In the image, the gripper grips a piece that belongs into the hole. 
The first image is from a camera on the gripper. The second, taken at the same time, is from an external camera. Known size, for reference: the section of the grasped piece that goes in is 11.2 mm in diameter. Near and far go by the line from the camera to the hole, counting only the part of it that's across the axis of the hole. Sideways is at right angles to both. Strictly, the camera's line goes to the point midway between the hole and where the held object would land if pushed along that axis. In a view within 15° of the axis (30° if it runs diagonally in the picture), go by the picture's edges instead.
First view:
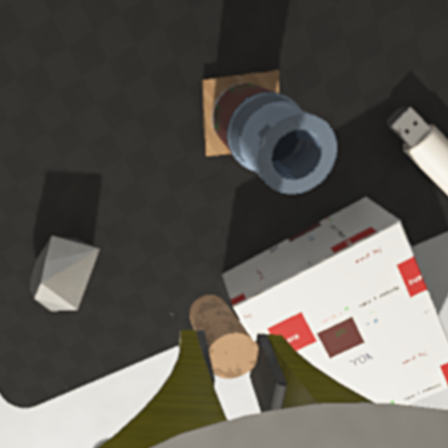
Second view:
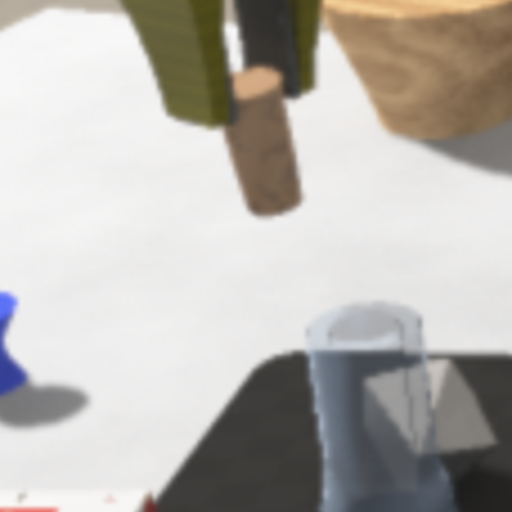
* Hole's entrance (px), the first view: (296, 155)
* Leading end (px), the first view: (208, 312)
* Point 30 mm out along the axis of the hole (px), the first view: (339, 186)
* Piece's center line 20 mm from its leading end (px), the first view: (229, 350)
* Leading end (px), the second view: (275, 203)
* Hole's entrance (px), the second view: (363, 325)
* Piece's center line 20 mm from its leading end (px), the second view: (249, 98)
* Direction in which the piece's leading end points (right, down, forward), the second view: [0.12, 0.82, 0.56]
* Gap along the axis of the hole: 6 mm
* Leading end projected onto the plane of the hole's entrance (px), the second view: (280, 238)
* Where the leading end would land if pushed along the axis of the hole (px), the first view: (205, 301)
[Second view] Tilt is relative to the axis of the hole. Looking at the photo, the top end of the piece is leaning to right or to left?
left
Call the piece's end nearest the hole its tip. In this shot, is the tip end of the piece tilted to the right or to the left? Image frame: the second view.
It's tilted to the right.
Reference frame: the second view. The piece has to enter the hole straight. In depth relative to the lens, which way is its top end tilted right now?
Toward the lens
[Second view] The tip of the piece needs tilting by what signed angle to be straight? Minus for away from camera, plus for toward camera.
+6°
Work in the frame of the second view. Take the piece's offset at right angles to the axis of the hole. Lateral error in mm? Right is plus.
-11 mm
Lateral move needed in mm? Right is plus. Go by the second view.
11 mm
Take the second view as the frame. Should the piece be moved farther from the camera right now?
No
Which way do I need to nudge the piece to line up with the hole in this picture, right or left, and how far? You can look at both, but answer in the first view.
Right, 37 mm
